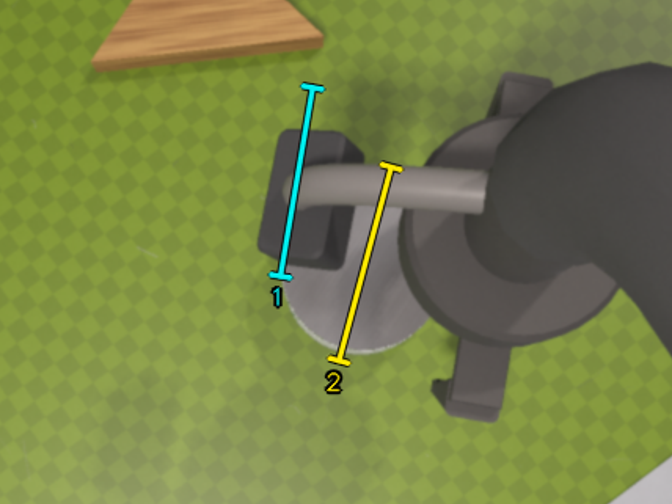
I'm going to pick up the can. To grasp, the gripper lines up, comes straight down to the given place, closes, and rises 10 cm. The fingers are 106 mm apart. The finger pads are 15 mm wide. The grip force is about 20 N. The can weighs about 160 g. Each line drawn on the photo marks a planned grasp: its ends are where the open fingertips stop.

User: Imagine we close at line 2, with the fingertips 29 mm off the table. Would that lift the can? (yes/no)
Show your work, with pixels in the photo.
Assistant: Open fingertips: (339, 360) and (391, 167)
Way in: clear.
The fingers overlap it by 6 mm from their tips.
Width at the pads: 84 mm
Once gripped, the pads press on it head-on.
Weight: about 160 g
Center of mass: (361, 273), 0 mm horizontally from the middle of where it's gripped
The pads can hold that.
Answer: yes
